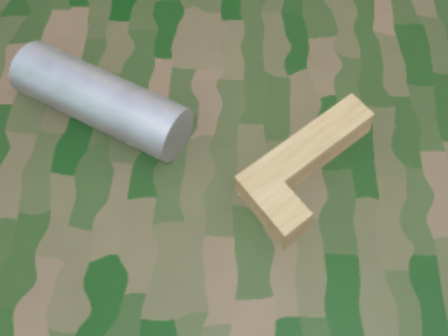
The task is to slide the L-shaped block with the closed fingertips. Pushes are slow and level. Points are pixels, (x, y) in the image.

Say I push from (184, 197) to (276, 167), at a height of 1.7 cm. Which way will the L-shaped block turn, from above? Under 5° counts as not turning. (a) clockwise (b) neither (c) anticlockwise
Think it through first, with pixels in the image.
In the image, it goes mostly right.
The center of mass is at (301, 165). Projected to the push's height, it's at (302, 160).
The push's line passes through the center of mass.
Pushing right, through the center of mass, slides it with almost no turn.
Answer: b
